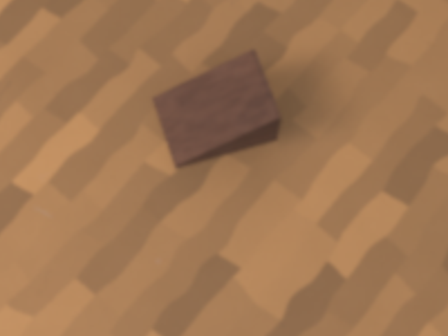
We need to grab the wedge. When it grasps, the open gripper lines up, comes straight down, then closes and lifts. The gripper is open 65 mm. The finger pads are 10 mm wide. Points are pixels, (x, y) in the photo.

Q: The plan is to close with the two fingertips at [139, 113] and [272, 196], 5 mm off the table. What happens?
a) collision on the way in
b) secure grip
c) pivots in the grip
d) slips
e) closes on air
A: d
